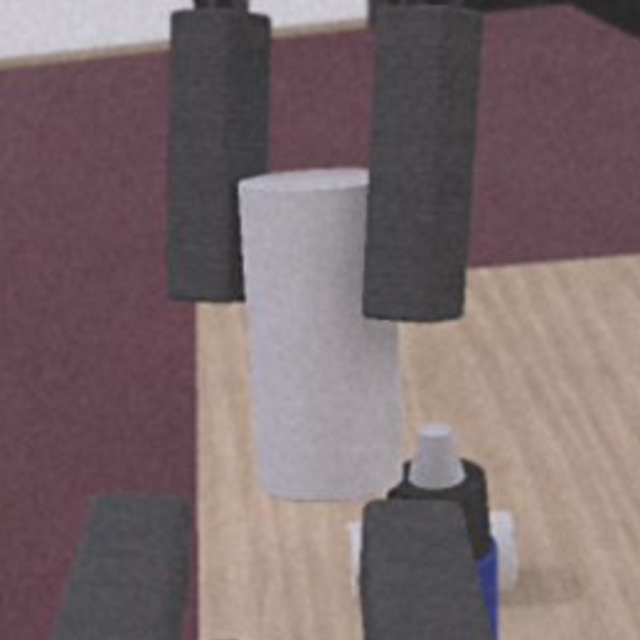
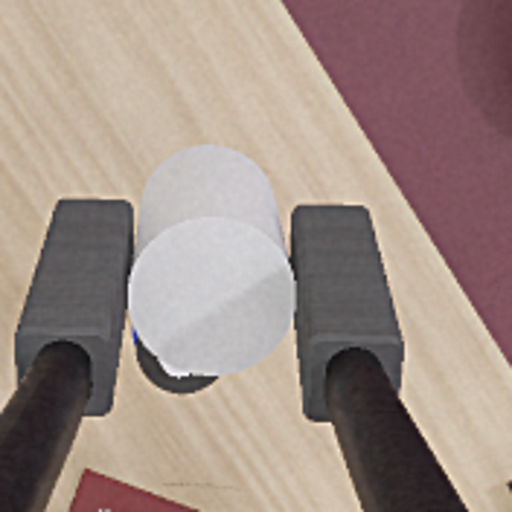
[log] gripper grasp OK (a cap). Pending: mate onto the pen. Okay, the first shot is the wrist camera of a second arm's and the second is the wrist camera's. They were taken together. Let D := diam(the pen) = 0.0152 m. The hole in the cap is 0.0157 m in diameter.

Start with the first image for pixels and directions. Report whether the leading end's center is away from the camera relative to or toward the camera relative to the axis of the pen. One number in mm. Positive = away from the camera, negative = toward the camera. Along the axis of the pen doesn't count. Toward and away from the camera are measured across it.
-17.1
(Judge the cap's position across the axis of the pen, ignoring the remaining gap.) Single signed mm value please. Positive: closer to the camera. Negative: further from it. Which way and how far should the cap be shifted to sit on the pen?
-17.1
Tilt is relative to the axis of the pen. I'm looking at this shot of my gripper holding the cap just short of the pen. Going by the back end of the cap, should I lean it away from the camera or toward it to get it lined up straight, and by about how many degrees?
Toward the camera, 8°
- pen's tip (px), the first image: x=435, y=429
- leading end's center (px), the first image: x=330, y=480
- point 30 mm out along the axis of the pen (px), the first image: x=429, y=210
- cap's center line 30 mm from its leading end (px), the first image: x=319, y=240
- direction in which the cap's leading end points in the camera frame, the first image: [0.06, 0.92, 0.39]
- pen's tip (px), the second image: x=178, y=361
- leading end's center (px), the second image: x=207, y=210
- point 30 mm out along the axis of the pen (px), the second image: x=161, y=423
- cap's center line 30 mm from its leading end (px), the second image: x=211, y=278
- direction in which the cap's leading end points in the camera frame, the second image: [-0.01, -0.34, 0.94]
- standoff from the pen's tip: 1.4 mm
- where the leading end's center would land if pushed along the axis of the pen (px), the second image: x=208, y=209
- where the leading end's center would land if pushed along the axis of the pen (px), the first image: x=330, y=490
